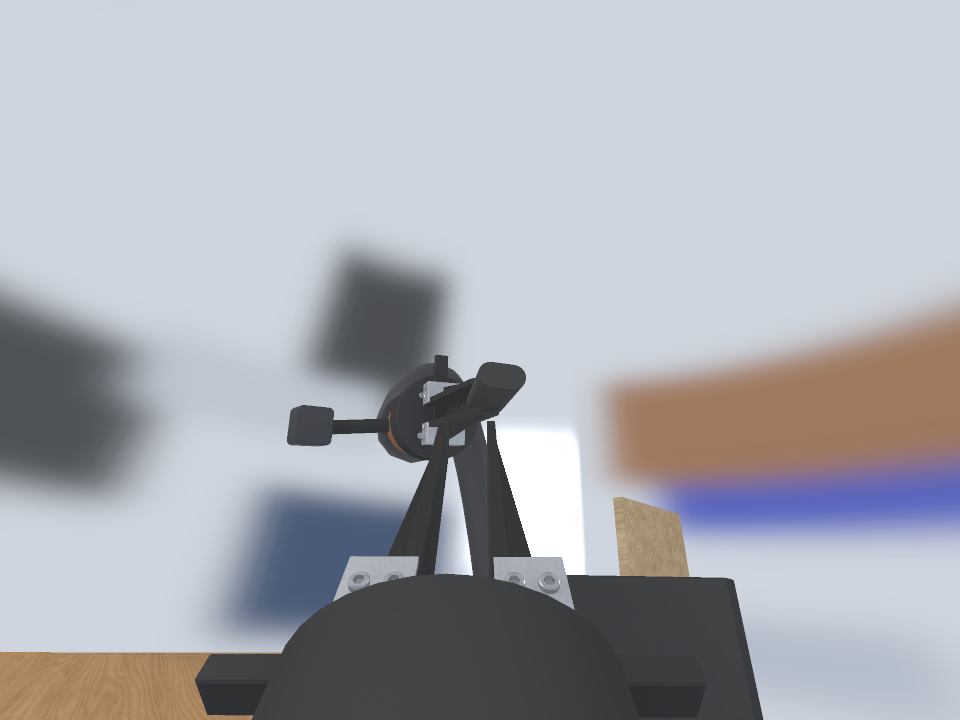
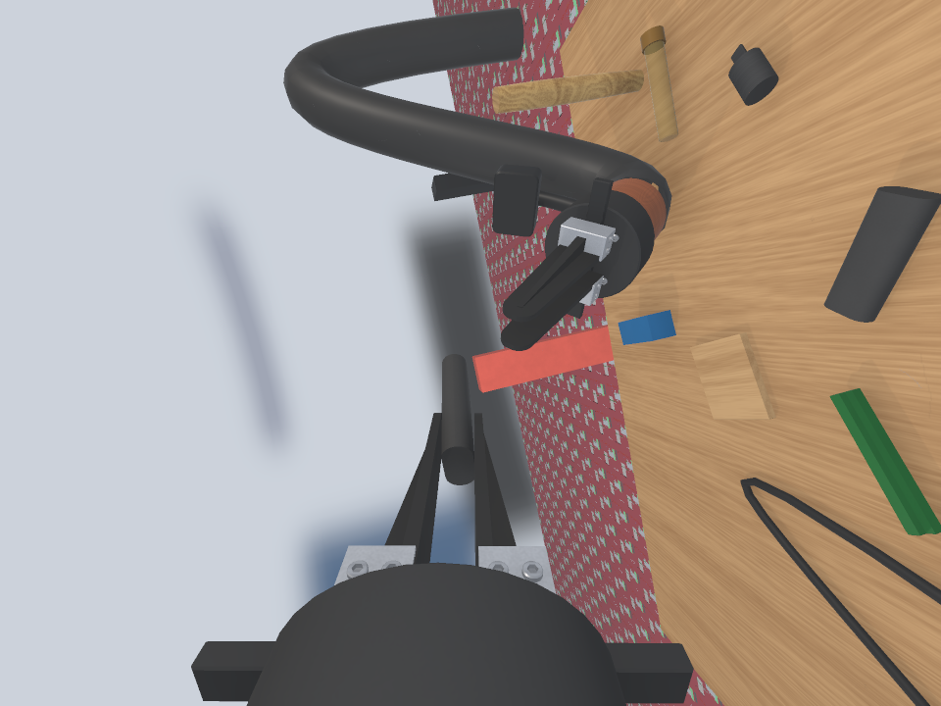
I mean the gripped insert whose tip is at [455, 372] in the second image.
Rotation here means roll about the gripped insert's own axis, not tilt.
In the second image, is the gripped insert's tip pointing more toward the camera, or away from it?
Away
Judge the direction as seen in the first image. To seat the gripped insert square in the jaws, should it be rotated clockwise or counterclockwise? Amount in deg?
6.0° counterclockwise
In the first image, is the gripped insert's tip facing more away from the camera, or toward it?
Toward
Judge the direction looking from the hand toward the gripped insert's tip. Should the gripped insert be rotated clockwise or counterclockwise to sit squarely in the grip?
Clockwise
